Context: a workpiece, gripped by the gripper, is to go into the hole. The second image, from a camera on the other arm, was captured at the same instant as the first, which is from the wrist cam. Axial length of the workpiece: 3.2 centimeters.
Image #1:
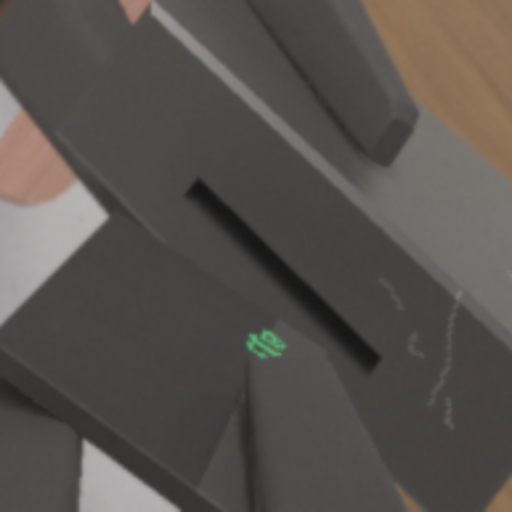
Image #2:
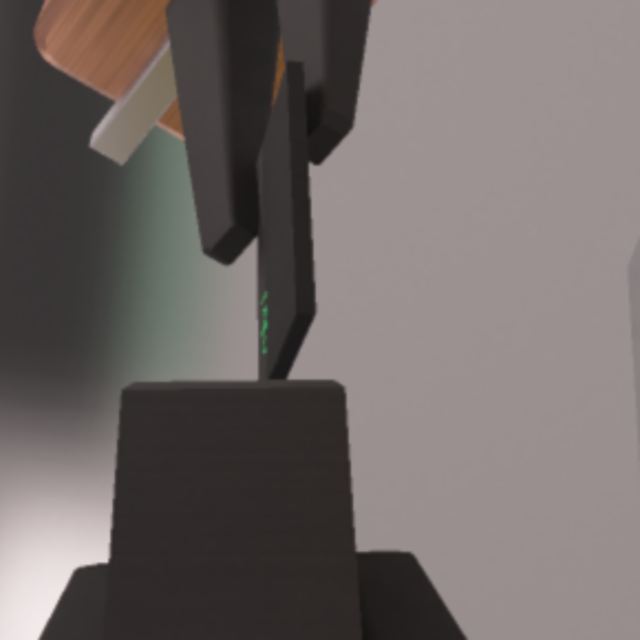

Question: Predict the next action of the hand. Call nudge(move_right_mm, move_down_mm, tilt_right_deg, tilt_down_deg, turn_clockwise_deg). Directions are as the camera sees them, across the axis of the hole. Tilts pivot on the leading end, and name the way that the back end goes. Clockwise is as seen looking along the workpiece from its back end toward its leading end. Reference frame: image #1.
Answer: nudge(4.4, 1.1, -2, -2, 11)

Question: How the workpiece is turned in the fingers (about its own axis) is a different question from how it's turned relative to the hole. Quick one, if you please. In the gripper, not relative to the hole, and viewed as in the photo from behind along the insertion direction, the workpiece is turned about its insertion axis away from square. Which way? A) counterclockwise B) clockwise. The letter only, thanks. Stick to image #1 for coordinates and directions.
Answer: B

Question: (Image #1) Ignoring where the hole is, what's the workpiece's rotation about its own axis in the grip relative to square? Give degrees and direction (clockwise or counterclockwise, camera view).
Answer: 27° clockwise

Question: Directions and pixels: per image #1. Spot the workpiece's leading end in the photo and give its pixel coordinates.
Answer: [214, 287]

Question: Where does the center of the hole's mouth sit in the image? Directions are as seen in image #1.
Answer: [279, 274]

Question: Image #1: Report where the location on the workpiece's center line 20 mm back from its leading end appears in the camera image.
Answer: [157, 375]

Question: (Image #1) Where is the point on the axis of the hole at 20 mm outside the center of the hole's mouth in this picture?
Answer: [228, 345]

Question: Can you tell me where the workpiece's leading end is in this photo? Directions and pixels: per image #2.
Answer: [285, 362]

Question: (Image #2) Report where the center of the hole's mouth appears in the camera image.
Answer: [271, 468]

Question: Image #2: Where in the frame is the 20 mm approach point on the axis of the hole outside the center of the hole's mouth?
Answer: [267, 283]

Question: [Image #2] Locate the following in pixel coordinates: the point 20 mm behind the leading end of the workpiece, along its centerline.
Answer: [280, 198]

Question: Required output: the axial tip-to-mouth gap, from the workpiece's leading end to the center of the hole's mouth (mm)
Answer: 9.4

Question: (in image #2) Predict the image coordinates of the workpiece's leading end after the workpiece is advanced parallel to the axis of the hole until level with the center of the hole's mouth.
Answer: [288, 456]

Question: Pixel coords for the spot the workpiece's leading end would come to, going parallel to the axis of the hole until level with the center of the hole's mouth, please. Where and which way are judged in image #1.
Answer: [238, 258]

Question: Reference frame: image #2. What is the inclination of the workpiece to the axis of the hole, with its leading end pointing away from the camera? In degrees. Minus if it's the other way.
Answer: -3

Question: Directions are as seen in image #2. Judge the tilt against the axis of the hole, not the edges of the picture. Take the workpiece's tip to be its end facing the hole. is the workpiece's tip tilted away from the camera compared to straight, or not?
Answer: no
